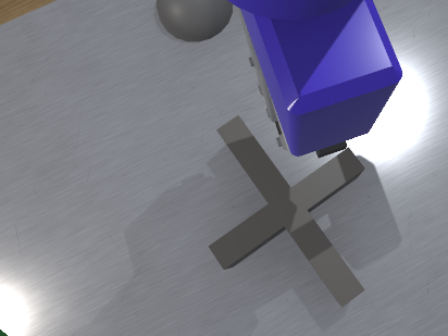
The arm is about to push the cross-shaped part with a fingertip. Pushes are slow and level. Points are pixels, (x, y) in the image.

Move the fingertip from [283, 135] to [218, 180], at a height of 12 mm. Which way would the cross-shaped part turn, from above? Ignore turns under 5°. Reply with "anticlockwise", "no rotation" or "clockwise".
anticlockwise

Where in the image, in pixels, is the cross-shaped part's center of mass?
[288, 209]

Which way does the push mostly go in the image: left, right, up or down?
left
